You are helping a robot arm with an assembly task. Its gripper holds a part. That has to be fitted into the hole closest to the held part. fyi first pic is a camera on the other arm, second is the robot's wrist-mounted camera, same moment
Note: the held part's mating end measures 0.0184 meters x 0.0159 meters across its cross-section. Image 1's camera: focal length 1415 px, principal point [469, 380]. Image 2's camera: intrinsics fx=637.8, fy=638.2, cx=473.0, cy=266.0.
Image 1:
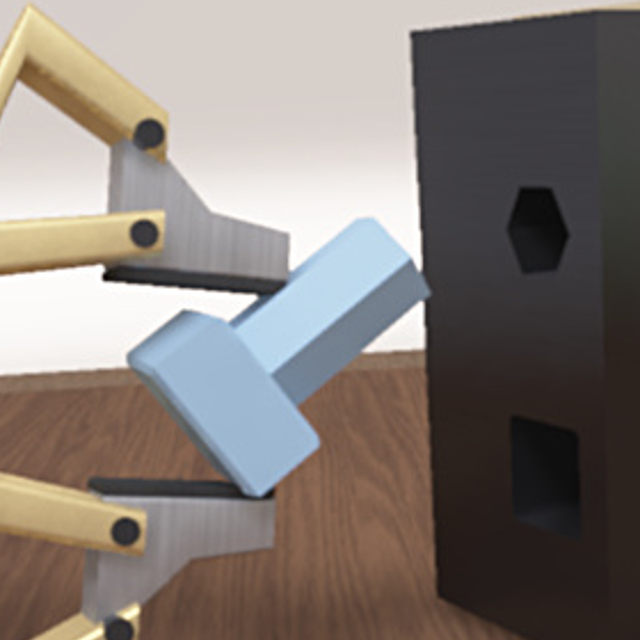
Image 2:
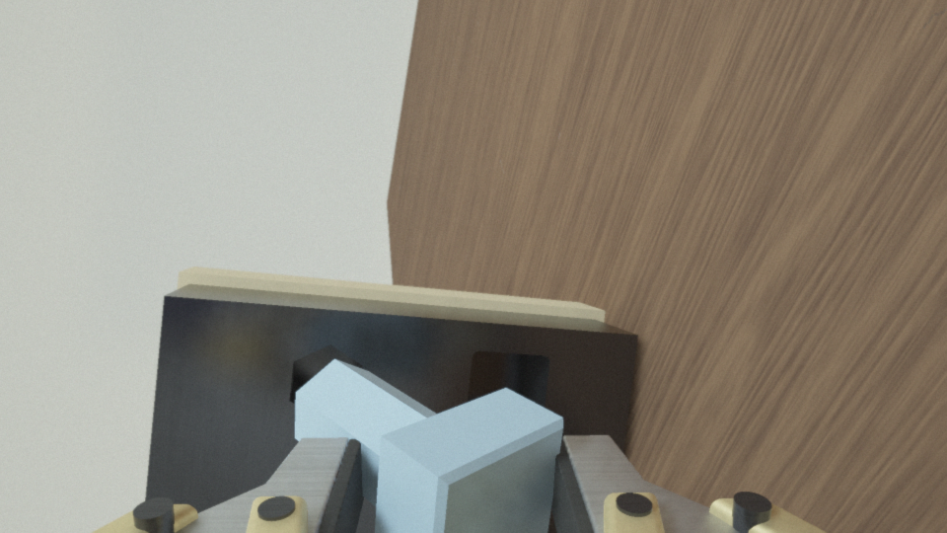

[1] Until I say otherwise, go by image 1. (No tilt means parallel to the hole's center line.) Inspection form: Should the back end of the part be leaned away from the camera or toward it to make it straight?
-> The back end should be leaned 14.4° toward the camera.

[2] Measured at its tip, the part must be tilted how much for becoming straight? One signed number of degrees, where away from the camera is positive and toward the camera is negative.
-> +14.4°

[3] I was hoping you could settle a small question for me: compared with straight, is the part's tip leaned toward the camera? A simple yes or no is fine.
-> Yes

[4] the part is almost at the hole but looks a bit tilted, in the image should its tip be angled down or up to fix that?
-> its tip should be angled down.

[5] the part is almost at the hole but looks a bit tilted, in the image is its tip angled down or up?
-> its tip is angled up.

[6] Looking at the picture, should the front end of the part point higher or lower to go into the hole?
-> lower

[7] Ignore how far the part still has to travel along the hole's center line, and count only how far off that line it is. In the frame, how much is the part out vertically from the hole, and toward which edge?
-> 1.2 mm, toward the bottom edge

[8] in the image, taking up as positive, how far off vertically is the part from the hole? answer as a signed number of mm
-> -1.2 mm

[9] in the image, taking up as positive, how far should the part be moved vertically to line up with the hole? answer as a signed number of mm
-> +1.2 mm

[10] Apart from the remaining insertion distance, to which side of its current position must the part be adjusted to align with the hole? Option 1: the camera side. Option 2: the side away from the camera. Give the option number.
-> 2

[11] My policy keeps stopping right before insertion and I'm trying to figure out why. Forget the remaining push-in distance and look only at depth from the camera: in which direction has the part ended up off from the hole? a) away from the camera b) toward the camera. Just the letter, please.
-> b
